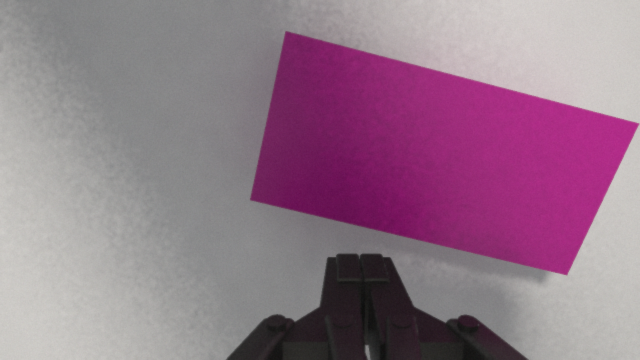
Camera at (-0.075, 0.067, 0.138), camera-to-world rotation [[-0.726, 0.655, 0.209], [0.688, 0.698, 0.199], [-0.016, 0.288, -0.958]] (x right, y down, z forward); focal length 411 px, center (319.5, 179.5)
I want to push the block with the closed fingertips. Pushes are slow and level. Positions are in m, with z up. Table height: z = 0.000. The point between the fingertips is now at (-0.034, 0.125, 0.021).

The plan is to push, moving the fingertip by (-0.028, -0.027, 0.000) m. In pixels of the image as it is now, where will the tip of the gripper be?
(369, 167)

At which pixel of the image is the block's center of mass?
(426, 151)

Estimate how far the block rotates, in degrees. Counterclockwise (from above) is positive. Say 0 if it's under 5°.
-25

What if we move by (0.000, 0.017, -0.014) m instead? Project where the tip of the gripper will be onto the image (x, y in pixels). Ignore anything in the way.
(386, 293)

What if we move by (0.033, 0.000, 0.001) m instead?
(285, 344)

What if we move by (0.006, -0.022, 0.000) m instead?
(297, 251)
